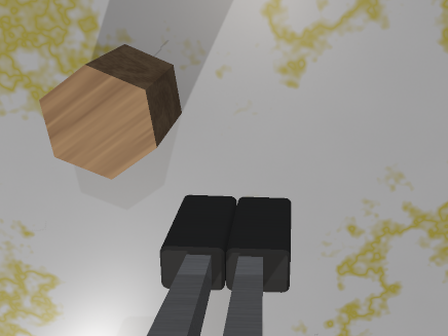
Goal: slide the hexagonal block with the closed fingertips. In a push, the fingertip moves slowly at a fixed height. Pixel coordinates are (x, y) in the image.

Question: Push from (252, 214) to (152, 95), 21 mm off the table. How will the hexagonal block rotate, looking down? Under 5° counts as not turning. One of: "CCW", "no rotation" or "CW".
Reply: CCW
